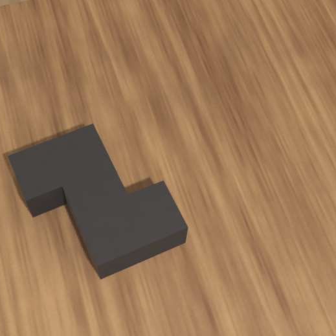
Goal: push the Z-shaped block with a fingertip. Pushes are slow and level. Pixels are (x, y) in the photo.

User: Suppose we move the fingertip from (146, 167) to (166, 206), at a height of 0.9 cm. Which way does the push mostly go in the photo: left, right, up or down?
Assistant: down

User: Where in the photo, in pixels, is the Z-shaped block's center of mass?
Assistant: (96, 199)

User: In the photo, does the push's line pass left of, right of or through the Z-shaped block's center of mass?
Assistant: Right of it

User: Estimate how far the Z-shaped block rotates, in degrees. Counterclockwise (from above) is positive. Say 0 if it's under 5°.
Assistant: -14
